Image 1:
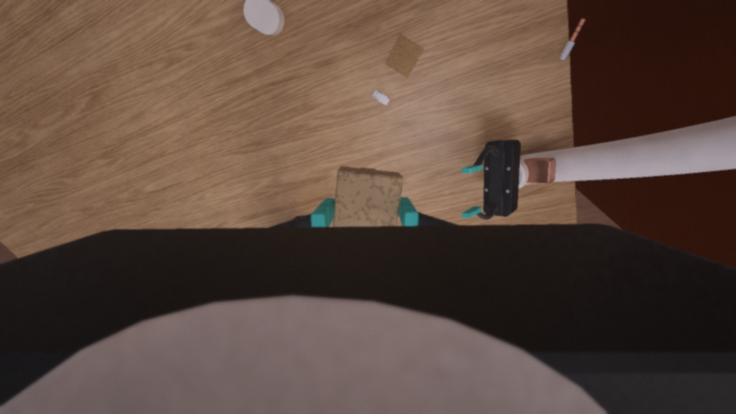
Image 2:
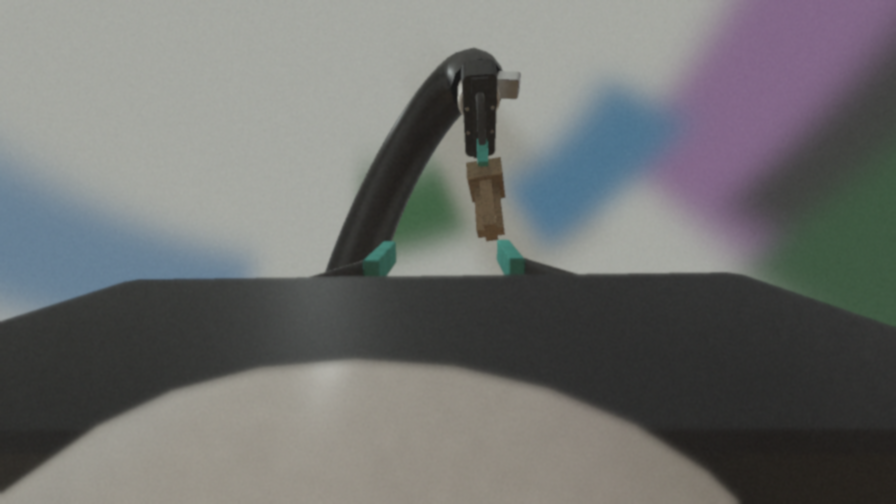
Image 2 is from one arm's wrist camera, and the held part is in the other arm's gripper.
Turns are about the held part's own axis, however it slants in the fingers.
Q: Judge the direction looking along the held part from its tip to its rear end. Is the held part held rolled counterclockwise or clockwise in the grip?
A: Counterclockwise
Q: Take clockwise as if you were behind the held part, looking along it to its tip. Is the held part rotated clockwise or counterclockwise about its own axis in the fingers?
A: Clockwise
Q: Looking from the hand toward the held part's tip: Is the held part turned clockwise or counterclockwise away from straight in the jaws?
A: Clockwise
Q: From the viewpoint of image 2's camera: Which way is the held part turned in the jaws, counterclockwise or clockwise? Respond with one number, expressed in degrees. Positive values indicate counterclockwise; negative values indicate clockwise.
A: 7
